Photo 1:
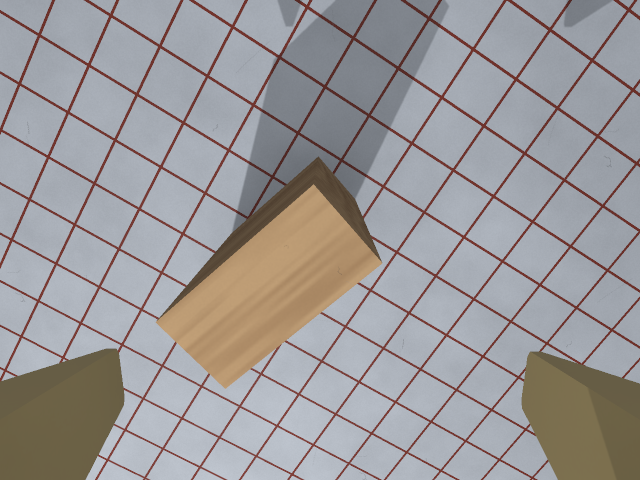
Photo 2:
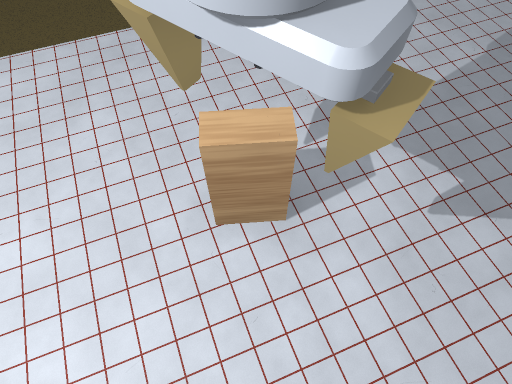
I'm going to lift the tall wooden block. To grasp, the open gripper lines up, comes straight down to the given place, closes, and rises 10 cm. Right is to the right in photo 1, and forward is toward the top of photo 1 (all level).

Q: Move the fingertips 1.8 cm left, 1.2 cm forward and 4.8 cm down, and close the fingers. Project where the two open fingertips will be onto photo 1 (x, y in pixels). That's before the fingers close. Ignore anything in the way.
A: (128, 271) and (419, 273)

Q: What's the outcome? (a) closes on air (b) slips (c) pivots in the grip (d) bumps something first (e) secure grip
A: e

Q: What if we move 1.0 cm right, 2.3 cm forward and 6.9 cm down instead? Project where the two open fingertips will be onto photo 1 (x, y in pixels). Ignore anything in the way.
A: (216, 229) and (478, 230)
